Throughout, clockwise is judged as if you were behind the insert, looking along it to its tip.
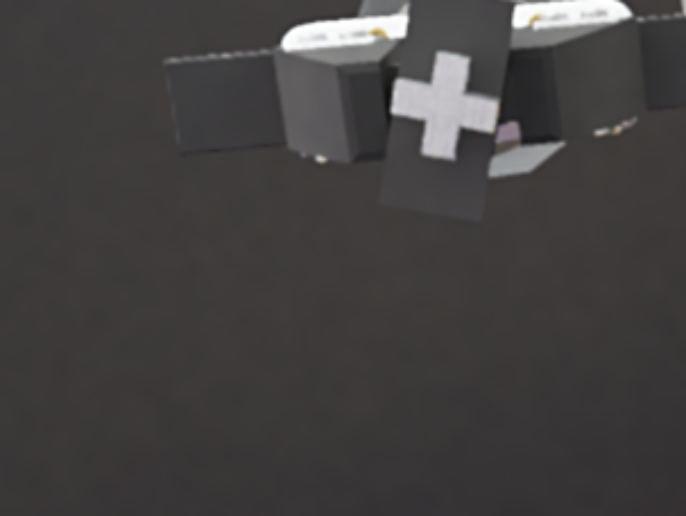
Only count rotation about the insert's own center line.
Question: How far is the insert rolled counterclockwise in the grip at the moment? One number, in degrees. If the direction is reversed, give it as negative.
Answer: 16
